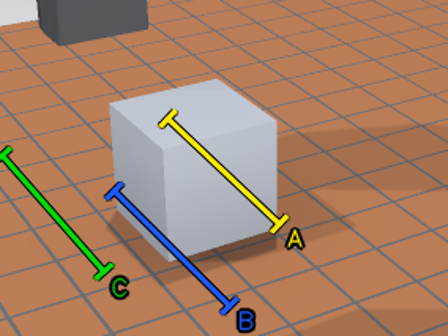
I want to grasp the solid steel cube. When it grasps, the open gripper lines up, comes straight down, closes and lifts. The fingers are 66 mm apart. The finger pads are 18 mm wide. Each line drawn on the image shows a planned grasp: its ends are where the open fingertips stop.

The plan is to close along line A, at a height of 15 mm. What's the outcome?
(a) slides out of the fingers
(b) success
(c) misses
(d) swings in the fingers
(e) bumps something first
b
